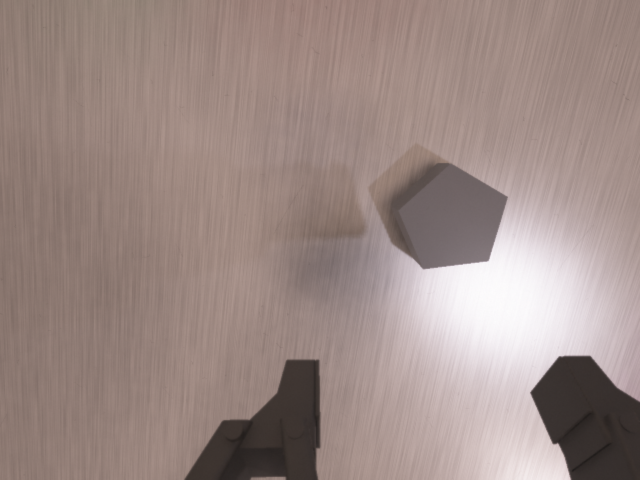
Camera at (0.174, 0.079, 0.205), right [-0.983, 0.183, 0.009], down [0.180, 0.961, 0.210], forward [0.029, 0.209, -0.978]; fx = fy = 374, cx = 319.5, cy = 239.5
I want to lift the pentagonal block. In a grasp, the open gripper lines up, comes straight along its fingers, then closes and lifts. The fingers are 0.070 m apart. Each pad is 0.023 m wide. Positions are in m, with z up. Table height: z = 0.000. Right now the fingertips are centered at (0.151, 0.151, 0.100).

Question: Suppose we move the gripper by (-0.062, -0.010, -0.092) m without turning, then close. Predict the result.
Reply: A finger hits the pentagonal block on the way in.

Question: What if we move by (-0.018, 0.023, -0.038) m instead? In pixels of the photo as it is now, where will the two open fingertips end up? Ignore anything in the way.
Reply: (371, 367) and (536, 364)

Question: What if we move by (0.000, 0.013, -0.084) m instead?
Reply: (322, 311) and (452, 309)

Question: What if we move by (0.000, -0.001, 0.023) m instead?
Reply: (319, 427) and (597, 422)

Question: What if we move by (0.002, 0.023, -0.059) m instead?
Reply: (323, 351) and (469, 349)

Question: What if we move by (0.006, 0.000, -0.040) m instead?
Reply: (304, 326) and (471, 323)

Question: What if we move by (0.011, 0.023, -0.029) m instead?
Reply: (301, 391) and (475, 389)
